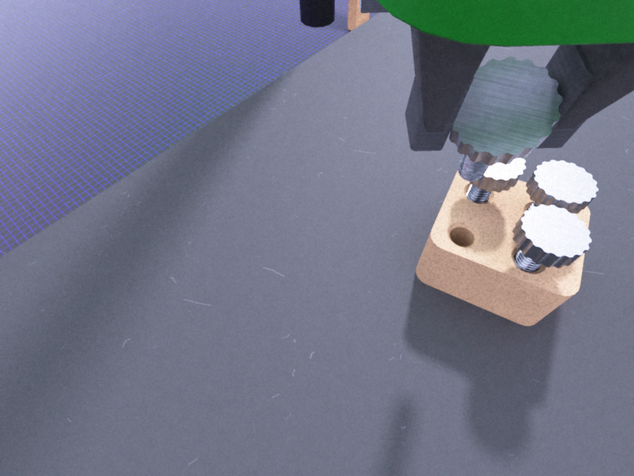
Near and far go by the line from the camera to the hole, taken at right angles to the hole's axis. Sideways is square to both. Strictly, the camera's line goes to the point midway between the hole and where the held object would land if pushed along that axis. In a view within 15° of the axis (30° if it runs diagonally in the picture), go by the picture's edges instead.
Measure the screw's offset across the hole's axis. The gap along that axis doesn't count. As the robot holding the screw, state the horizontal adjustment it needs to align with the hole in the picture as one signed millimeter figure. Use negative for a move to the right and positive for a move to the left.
-10 mm
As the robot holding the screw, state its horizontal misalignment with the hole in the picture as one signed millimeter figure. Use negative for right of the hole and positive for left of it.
+10 mm
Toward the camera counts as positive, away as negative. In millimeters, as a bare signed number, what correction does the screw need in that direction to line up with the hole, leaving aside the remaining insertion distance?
4
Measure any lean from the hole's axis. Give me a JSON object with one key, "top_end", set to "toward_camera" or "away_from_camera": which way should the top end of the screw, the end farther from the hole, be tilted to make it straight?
{"top_end": "away_from_camera"}
